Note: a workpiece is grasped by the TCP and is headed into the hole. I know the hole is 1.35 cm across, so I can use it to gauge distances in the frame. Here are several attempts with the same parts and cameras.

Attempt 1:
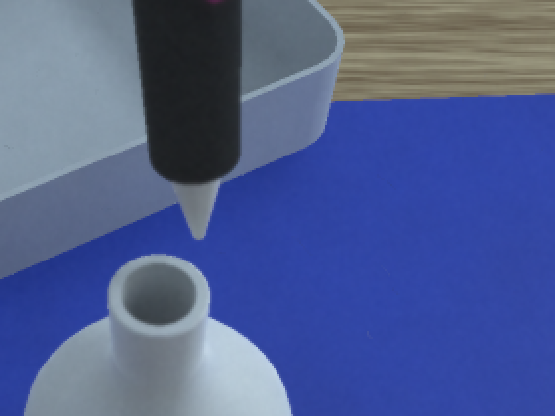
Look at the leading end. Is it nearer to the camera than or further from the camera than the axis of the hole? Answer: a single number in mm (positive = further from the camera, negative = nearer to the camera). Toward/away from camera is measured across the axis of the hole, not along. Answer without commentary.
10.6
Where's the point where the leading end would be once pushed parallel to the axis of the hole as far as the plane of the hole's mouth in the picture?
[198, 247]

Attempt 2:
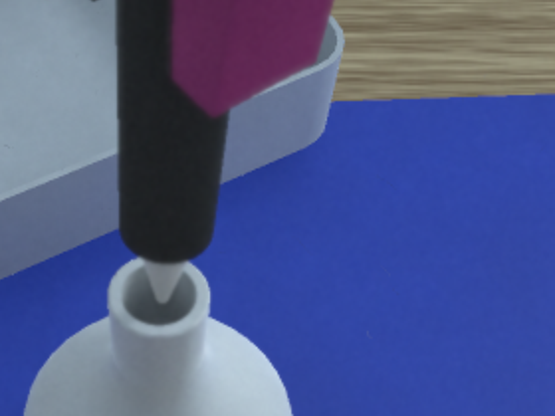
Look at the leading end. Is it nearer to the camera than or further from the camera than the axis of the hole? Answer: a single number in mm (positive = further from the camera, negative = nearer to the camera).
-1.9
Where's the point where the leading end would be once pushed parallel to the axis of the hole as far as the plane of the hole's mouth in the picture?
[162, 302]
